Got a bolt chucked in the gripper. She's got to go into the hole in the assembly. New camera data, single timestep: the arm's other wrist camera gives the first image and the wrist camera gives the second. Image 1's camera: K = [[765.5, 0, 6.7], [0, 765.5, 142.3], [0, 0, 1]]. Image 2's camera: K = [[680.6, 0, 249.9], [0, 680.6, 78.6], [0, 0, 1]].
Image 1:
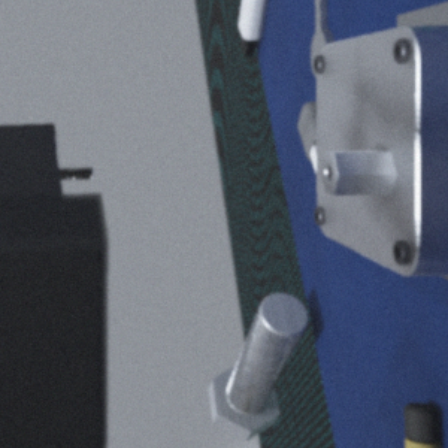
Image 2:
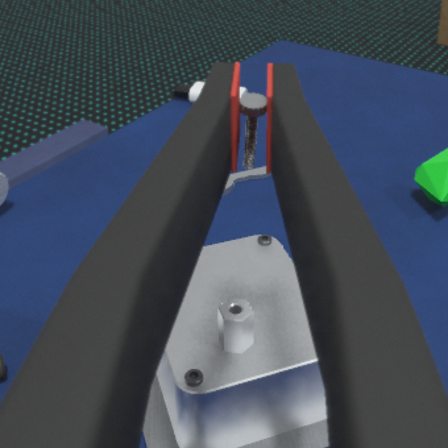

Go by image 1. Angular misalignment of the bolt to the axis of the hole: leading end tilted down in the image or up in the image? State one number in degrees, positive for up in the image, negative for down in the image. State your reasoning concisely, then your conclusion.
Leading end at (92, 173)
10 mm back along its center line: (48, 174)
If it were straight, that would be at (48, 174)
The difference has a component of 0.3 px down in the image
At about 4.45 px/mm, that's 0.3 / 4.45 = 0.1 mm
Its back end leans asin(0.1 / 10) = 1° that way, so its leading end points up in the image
Final answer: +1

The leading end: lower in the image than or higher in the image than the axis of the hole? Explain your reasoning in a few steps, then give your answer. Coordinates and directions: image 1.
Leading end at (92, 173), hole at (328, 173)
Gap along the axis ≈ 53.8 mm
Pushed straight in, it lands at (340, 169)
Its miss has a component of 3.3 px up in the image
Scale that way ≈ 4.47 px/mm
Offset = 3.3 / 4.47 = 0.7 mm
Final answer: Higher

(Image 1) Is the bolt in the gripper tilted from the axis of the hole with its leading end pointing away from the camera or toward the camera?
Away

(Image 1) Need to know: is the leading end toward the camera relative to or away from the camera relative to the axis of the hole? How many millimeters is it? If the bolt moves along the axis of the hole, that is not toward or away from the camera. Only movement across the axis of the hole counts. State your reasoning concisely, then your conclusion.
Image 1: leading end at (92, 173), hole at (328, 173)
Image 2: leading end at (248, 166), hole at (235, 308)
Let g be the gap along the axis, d the offset away from image 1's camera, and s the offset downward in image 1
s ≈ -0.7 mm
In image 1 it looks 48.8 mm out along the axis: 0.95 g + 0.31 d = 48.8
In image 2 it looks 3.8 mm across the axis (right is positive): -0.4 d - 0.91 s = 3.8
Solving: g = 53.9 mm, d = -7.9 mm
Final answer: Toward, 7.9 mm
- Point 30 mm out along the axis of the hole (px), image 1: (195, 175)
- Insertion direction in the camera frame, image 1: [1.00, -0.02, -0.08]
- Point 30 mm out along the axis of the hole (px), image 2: (234, 226)
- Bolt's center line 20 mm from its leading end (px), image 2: (253, 103)
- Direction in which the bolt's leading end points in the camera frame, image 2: [-0.06, 0.85, 0.52]
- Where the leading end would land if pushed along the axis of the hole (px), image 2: (248, 324)
